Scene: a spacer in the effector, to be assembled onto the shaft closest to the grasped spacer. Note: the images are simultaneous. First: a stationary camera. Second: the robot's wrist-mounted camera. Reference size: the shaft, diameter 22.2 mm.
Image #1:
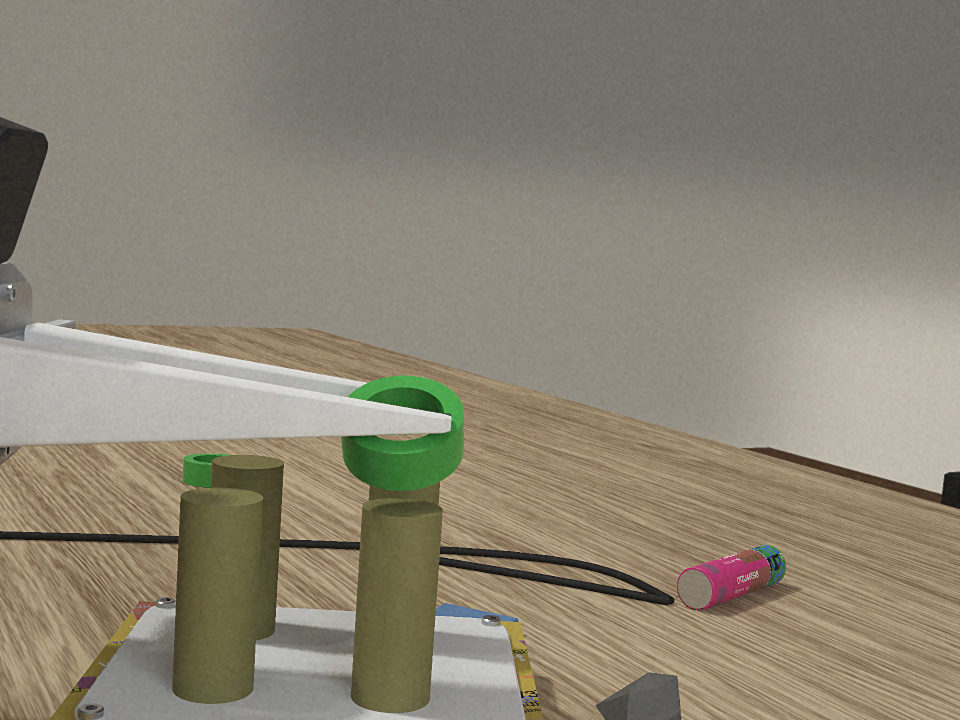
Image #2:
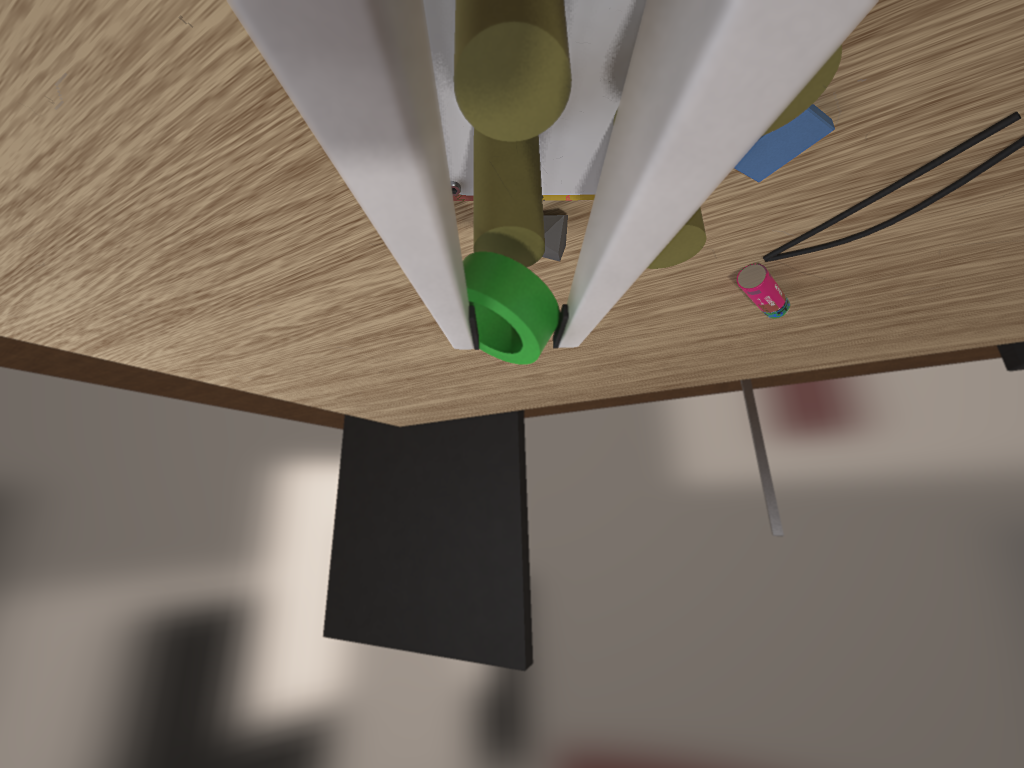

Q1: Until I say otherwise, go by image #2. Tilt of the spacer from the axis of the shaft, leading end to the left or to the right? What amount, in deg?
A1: Right, 30.2 deg
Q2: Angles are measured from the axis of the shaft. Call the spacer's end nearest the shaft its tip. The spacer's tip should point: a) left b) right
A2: a
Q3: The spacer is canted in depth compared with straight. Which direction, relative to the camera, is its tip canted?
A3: Away from the camera
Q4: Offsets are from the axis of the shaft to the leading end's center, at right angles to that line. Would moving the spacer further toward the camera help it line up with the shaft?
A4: No
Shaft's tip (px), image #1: (402, 507)
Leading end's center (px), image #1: (403, 450)
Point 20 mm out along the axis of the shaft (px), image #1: (407, 435)
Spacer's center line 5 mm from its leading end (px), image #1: (402, 436)
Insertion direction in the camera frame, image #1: [-0.07, 0.99, 0.12]
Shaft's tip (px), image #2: (509, 250)
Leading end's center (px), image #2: (509, 295)
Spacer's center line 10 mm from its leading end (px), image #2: (493, 320)
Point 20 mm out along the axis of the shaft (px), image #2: (511, 308)
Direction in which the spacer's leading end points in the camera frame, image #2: [0.48, -0.81, 0.34]
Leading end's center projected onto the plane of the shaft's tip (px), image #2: (508, 248)
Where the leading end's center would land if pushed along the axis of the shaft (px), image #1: (399, 507)
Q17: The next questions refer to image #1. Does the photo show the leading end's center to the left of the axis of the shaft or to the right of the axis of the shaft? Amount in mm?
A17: Left, 0.8 mm
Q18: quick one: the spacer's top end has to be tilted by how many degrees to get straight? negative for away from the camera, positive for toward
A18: -30.4°
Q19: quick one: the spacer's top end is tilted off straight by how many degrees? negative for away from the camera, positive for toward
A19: +30.4°
